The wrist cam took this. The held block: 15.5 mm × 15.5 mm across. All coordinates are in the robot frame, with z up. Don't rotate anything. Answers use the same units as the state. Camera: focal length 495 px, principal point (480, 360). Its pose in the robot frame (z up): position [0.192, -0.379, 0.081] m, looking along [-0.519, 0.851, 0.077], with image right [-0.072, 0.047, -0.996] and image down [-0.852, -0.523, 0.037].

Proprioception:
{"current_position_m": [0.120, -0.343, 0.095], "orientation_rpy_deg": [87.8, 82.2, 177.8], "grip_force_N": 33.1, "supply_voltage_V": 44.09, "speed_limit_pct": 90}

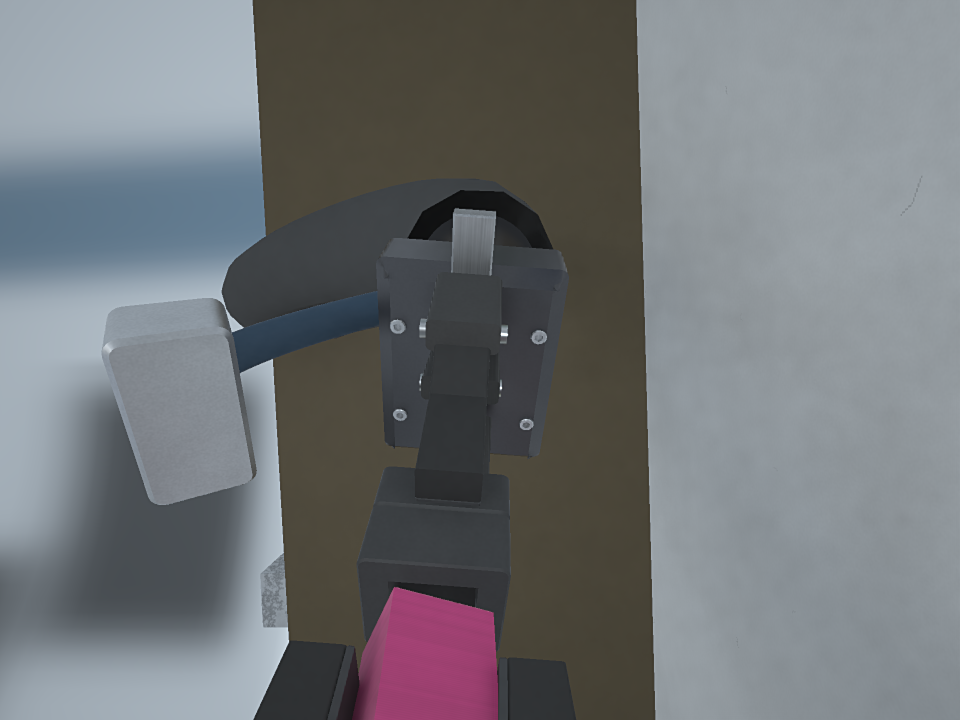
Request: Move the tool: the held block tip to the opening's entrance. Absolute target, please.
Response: [0.107, -0.332, 0.097]
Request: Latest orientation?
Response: [87.8, 82.2, 177.8]
